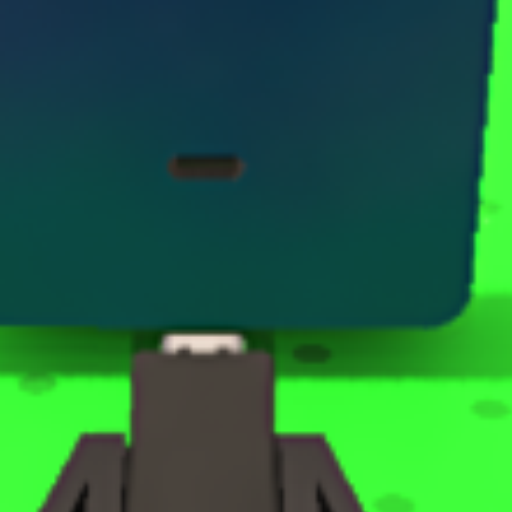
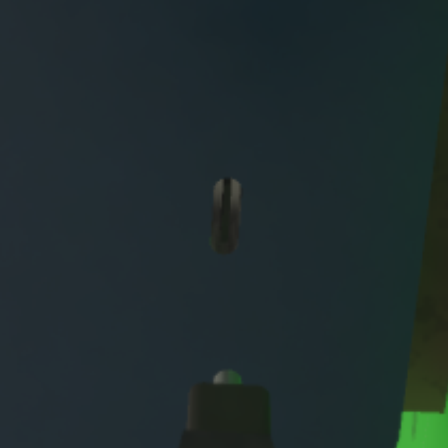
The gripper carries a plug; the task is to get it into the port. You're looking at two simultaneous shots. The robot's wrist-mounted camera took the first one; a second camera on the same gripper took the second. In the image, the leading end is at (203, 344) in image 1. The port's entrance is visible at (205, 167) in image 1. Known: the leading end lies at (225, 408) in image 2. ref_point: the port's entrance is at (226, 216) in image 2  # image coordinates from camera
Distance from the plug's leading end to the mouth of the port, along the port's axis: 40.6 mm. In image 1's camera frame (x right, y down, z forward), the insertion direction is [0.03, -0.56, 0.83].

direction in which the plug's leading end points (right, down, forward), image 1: [0.03, -0.56, 0.83]
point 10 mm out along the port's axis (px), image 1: (205, 206)
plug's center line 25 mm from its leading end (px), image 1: (202, 483)
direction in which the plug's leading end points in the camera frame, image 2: [0.03, -0.56, 0.83]
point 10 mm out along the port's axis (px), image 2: (225, 258)
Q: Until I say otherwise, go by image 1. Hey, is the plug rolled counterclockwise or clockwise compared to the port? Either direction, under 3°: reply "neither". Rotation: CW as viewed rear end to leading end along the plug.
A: neither
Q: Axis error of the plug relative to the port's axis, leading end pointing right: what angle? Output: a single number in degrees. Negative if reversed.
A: 0
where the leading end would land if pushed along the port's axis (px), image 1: (205, 167)
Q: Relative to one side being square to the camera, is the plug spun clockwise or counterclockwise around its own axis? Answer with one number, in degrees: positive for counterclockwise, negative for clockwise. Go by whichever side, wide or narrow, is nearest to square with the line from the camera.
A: 0
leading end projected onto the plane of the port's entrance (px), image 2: (226, 216)
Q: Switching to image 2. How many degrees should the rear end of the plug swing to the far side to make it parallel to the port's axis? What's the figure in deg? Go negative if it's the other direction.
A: 0
